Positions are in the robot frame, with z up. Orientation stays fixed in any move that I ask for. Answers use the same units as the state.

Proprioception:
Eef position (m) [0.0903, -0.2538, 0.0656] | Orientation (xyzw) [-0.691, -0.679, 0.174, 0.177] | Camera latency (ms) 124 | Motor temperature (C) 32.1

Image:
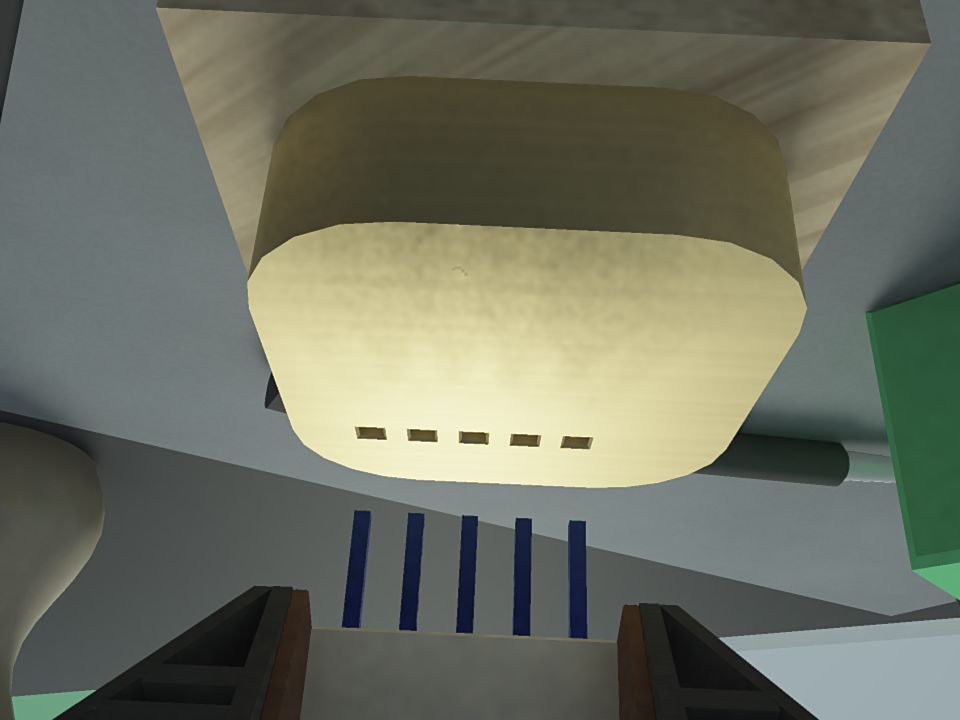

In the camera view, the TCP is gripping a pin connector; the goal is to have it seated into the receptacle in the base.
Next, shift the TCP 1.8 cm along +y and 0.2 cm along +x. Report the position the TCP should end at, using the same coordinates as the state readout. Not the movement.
[0.0923, -0.2358, 0.0656]
